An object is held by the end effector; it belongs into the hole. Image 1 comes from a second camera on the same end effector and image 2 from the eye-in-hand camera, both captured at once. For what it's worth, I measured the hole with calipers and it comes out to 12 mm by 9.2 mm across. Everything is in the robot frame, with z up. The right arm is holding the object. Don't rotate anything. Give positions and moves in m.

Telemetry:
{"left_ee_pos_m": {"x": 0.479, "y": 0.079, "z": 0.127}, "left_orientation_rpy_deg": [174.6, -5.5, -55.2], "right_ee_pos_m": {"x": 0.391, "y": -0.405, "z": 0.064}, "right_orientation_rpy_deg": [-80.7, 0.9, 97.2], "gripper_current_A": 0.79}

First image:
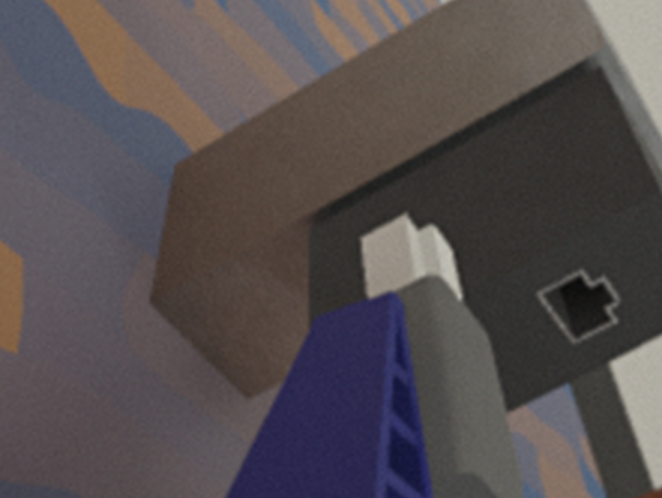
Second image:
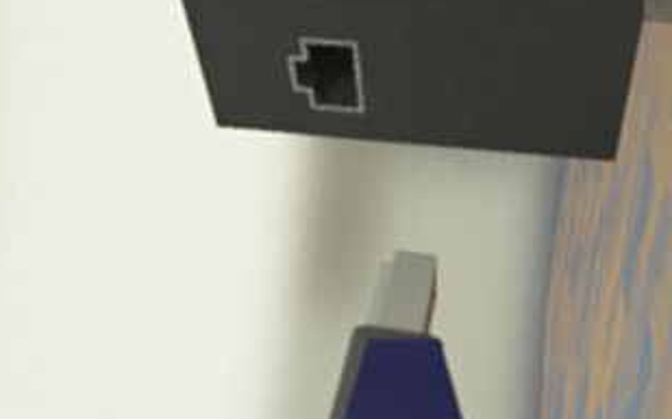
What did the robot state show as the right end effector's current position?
{"x": 0.391, "y": -0.405, "z": 0.064}
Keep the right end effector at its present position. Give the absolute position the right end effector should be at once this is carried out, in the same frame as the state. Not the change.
{"x": 0.391, "y": -0.405, "z": 0.064}
